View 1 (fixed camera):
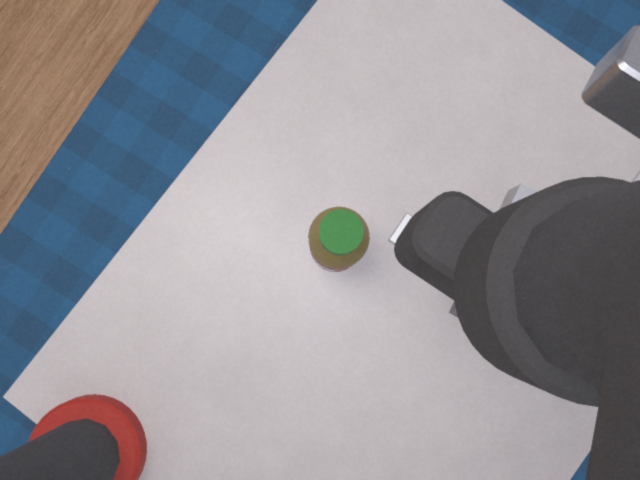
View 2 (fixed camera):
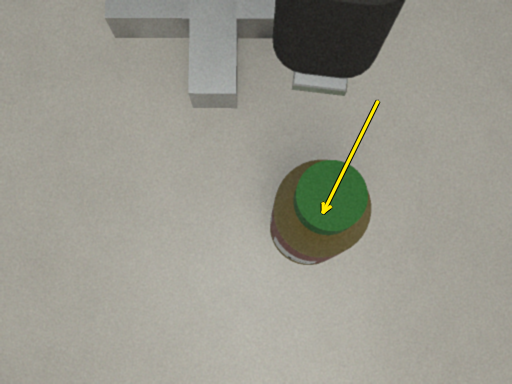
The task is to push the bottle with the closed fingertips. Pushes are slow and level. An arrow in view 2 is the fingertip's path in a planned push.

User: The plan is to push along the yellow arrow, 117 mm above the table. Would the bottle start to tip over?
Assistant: Yes

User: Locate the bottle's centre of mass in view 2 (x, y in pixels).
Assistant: [316, 215]
